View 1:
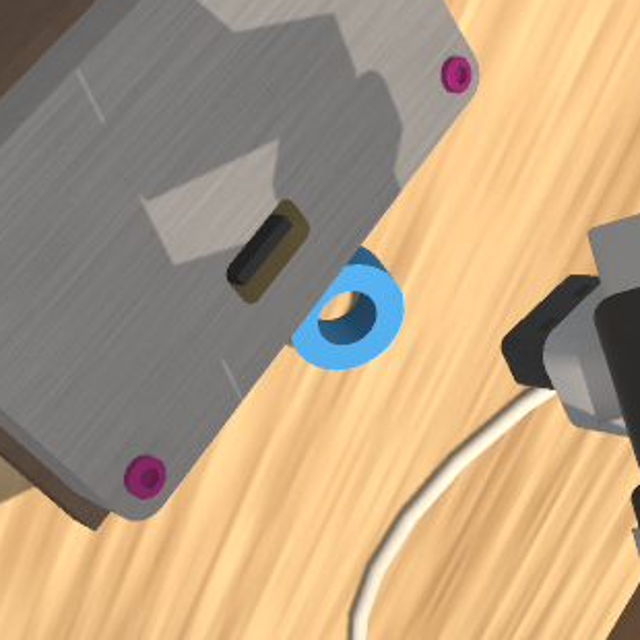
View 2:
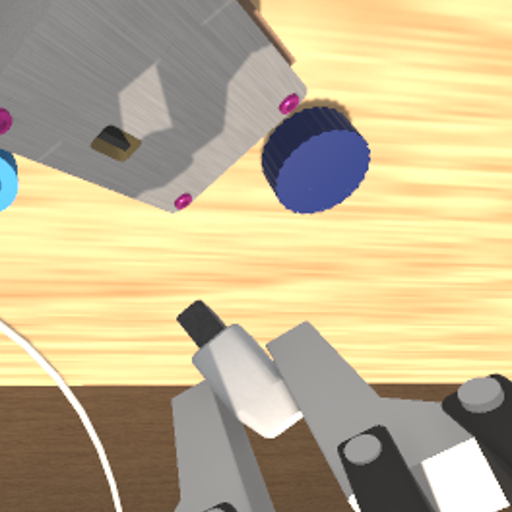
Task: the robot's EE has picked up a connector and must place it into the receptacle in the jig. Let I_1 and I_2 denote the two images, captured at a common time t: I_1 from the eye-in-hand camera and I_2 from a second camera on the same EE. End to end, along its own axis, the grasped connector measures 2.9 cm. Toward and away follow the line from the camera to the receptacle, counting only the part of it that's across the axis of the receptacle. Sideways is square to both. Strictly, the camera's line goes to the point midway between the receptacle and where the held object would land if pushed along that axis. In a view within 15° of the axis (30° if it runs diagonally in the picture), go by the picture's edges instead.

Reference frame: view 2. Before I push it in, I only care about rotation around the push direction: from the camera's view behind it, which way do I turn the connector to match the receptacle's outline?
Counterclockwise
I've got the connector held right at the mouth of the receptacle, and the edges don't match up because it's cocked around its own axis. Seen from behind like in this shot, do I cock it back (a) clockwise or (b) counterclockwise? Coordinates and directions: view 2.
b
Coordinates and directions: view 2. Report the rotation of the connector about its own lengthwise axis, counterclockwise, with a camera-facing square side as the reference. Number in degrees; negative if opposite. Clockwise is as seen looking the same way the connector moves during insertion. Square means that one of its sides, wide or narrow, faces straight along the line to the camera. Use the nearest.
5
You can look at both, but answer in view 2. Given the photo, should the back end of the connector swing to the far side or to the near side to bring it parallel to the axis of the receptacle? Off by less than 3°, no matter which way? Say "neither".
neither
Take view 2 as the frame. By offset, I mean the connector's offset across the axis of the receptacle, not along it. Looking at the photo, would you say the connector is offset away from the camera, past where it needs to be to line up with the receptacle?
Yes
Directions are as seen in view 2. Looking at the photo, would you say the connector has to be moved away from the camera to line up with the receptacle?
No
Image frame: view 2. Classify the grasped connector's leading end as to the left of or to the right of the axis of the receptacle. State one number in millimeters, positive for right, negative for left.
-5.4
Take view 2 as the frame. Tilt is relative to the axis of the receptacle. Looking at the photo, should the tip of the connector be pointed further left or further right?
It should be pointed further right.
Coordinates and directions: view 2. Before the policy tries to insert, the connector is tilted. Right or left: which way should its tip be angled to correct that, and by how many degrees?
Right, 7 degrees
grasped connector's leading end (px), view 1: (546, 328)
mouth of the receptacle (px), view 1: (269, 251)
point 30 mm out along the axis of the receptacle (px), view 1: (428, 279)
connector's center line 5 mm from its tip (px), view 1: (580, 332)
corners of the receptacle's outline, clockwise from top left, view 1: (286, 193), (313, 229), (251, 309), (221, 274)
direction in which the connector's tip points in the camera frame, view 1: [-0.60, -0.04, 0.80]
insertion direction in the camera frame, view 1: [-0.67, -0.12, 0.73]
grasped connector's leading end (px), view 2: (195, 314)
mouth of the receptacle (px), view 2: (116, 144)
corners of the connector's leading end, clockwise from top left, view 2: (174, 318), (198, 297), (215, 311), (193, 330)
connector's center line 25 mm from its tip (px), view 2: (272, 408)
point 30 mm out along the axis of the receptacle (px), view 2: (181, 244)
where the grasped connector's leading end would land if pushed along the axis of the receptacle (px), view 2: (100, 162)
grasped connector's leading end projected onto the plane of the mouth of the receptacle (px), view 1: (292, 278)
